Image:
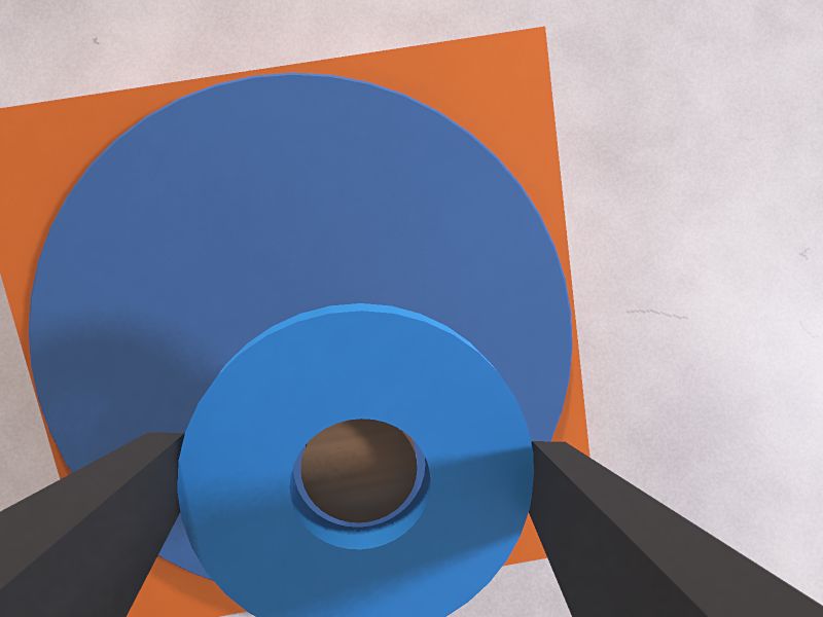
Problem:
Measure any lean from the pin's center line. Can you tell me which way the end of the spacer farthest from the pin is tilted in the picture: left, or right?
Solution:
Right
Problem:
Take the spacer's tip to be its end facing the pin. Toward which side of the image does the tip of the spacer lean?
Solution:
Left
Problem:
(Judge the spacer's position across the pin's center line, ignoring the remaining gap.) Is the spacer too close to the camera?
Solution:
Yes.
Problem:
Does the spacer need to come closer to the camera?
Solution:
No.
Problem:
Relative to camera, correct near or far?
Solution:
Far
